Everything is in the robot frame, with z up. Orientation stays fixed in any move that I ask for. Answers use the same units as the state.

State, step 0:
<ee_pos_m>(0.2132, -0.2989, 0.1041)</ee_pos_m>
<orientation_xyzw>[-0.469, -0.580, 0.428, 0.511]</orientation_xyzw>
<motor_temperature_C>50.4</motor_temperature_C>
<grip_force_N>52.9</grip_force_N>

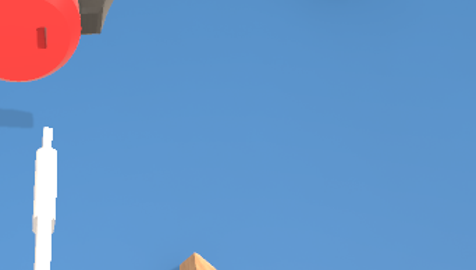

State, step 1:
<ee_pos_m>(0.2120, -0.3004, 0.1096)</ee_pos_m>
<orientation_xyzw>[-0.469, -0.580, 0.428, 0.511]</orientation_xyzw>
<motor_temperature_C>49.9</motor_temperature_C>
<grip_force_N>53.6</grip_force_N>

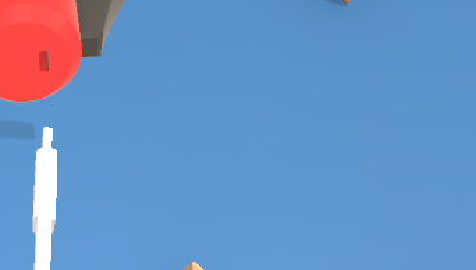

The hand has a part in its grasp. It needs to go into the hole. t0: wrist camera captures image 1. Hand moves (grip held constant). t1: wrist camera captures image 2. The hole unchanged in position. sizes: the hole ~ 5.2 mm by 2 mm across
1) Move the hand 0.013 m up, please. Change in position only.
(0.0000, 0.0000, 0.0130)
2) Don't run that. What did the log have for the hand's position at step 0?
(0.2132, -0.2989, 0.1041)
